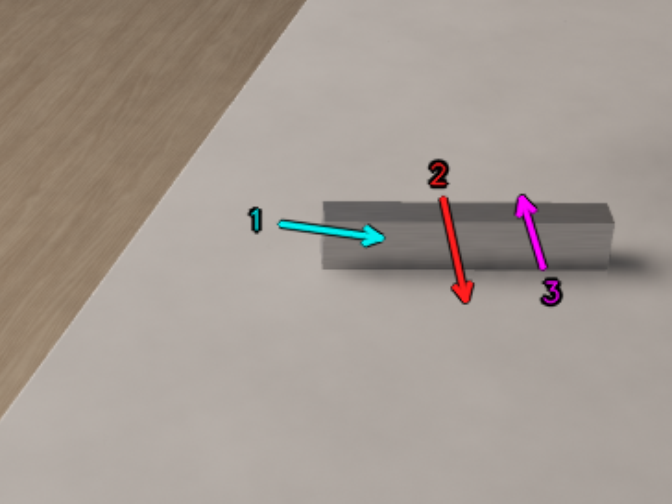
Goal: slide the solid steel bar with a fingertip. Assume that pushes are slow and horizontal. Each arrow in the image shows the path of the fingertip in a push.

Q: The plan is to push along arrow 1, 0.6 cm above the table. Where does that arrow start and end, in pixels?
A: From (281, 224) to (380, 237)

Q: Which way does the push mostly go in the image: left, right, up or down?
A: right

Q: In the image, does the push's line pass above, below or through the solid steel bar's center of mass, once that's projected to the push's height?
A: Through it

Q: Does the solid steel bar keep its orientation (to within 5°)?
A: Yes
